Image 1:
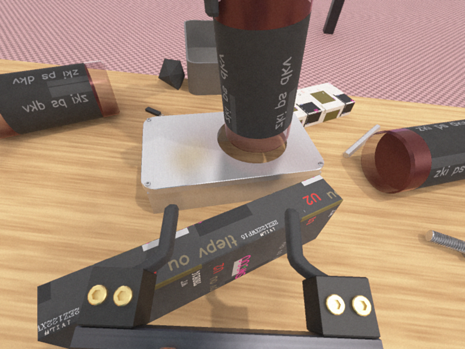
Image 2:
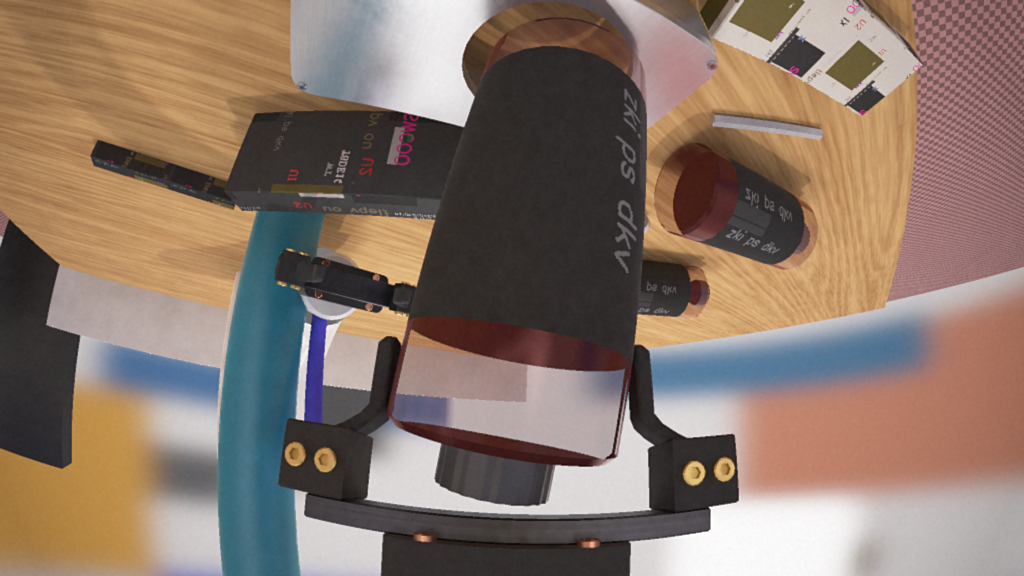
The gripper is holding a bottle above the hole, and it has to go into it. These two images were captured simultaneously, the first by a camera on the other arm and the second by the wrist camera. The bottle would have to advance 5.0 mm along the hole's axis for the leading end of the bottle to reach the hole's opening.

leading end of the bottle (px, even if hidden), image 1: (257, 130)
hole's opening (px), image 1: (252, 138)
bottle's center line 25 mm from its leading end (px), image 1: (257, 108)
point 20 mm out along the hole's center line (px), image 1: (255, 120)
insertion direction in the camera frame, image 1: [-0.06, 0.65, 0.76]
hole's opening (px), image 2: (547, 71)
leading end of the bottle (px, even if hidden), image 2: (566, 78)
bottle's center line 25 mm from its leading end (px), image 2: (558, 127)
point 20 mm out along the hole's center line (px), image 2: (548, 109)
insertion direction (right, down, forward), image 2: [0.04, -0.96, 0.28]
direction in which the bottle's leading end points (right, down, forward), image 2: [0.19, -0.94, 0.28]
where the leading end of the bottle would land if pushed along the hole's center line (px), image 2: (565, 70)
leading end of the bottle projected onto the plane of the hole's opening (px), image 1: (256, 134)

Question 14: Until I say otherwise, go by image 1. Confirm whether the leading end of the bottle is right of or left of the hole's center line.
right

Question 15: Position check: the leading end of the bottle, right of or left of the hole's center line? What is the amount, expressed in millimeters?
3.6 mm right

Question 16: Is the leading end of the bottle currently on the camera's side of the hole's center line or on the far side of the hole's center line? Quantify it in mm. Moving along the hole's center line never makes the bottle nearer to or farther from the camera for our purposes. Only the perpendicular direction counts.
5.7 mm to the far side

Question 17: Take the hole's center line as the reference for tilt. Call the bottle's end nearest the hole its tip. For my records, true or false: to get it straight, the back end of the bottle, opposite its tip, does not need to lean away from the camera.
False

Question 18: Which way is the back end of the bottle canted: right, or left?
It's canted left.
